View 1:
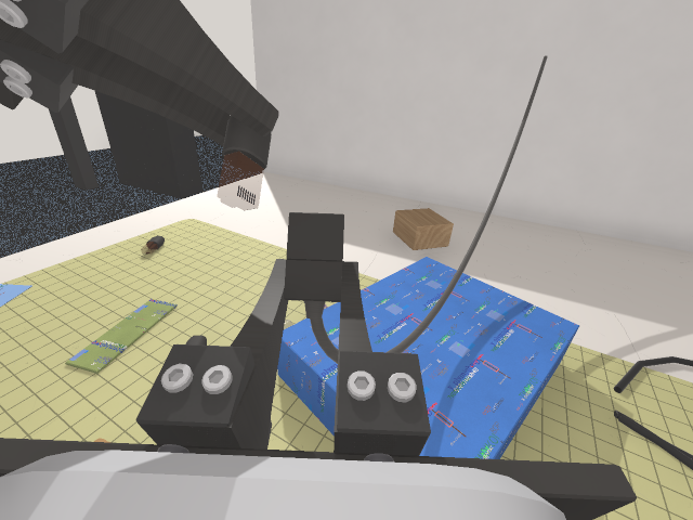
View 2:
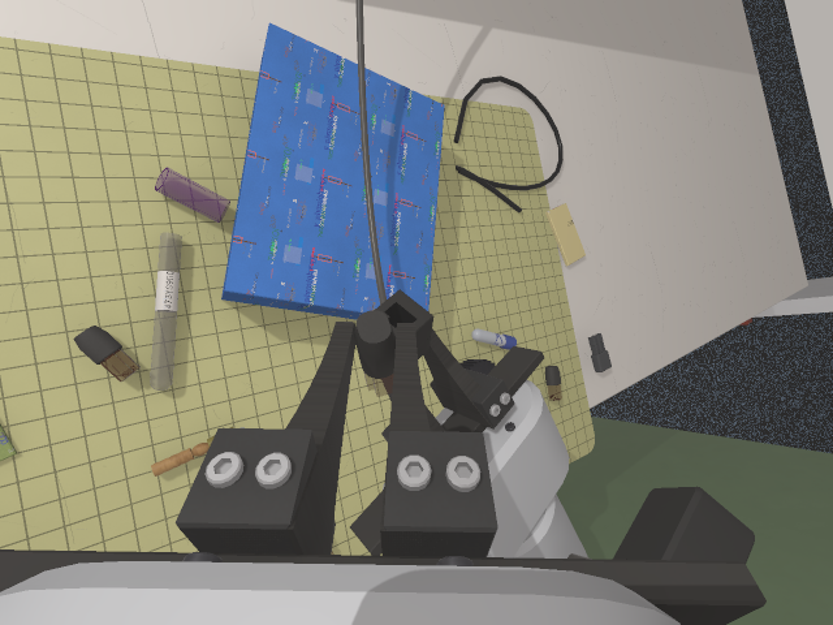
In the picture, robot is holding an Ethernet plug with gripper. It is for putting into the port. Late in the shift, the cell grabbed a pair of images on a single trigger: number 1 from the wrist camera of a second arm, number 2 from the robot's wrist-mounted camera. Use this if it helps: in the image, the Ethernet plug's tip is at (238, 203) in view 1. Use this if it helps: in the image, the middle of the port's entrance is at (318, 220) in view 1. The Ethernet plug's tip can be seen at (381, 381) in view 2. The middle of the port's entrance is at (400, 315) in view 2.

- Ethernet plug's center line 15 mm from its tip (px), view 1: (244, 161)
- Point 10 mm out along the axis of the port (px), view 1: (320, 194)
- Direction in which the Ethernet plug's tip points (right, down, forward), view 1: [-0.08, 0.97, -0.24]
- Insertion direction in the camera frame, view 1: [-0.04, 0.99, -0.14]
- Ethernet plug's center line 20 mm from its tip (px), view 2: (377, 350)
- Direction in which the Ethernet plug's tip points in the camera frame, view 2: [0.01, 0.63, 0.78]
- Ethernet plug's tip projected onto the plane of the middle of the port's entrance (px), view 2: (381, 381)
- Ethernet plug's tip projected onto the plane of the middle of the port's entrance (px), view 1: (237, 205)
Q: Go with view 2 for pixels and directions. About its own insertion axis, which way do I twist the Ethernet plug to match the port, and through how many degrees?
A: Counterclockwise, through 28 degrees.
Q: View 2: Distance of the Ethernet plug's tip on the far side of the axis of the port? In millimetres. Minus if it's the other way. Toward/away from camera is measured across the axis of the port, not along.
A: -28
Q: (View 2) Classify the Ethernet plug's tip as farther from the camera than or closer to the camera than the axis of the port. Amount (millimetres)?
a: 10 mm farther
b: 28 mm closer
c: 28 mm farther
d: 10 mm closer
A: b
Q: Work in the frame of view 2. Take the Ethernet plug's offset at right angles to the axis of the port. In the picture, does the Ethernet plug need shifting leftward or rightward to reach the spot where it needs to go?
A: It needs shifting rightward.
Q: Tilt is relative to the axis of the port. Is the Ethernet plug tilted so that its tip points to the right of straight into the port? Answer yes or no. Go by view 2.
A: yes
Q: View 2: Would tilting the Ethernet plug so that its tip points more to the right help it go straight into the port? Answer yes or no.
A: no
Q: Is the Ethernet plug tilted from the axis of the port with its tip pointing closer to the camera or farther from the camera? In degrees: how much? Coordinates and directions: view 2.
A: 5° closer
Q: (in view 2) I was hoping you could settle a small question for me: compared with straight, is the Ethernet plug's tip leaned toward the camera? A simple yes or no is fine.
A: Yes
